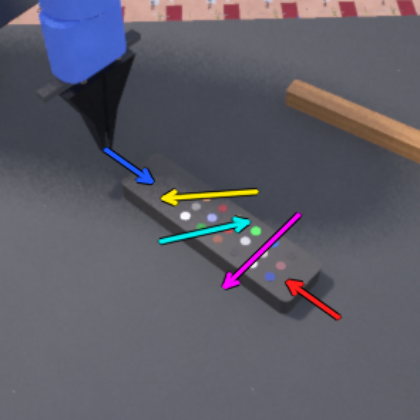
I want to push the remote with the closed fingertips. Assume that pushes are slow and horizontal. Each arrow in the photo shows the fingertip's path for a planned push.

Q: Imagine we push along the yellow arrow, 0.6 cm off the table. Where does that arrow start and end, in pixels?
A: From (256, 191) to (163, 198)

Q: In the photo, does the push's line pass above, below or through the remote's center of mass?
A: Above it

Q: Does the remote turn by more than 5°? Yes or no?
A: Yes
